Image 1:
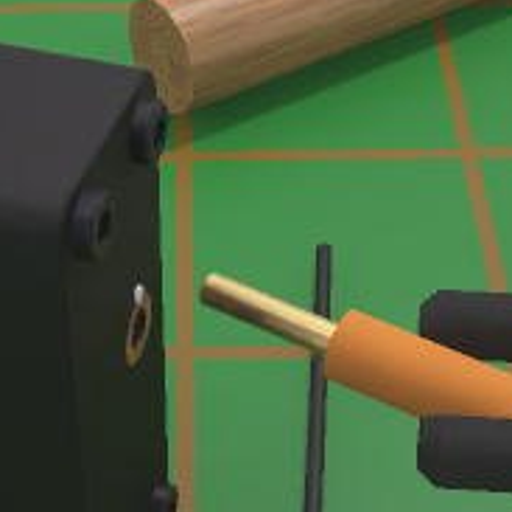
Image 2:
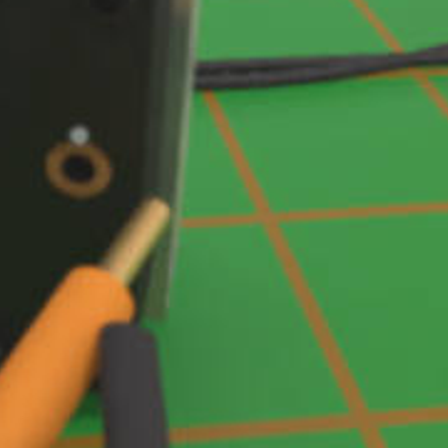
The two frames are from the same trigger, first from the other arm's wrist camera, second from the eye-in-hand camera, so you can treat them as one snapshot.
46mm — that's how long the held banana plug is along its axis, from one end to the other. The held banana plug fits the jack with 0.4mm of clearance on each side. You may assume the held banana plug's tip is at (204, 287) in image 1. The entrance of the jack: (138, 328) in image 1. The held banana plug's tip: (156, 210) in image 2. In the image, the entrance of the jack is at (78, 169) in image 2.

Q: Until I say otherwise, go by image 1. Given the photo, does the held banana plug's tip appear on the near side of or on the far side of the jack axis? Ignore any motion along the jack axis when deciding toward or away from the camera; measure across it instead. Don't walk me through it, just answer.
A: far side
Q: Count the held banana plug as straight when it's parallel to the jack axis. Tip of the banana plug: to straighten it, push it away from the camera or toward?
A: Toward
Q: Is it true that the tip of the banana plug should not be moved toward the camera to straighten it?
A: No
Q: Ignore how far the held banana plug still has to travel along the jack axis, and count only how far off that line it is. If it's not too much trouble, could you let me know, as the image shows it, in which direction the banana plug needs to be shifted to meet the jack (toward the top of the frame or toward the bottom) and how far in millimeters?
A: Toward the bottom of the frame, 6.2 mm
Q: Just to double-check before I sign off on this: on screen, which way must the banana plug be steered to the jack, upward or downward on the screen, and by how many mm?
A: Downward, 6.2 mm
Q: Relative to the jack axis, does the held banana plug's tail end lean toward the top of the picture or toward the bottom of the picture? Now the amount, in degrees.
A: down, 10°
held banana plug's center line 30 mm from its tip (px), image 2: (51, 369)
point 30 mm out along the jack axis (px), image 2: (26, 327)
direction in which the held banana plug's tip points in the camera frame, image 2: [0.45, -0.48, 0.76]
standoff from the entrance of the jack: 4.3 mm
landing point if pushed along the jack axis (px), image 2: (161, 190)
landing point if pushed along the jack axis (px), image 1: (169, 279)
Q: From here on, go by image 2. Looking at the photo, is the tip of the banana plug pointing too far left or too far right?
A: It's pointing too far right.
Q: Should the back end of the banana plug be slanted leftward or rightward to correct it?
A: It should be slanted rightward.
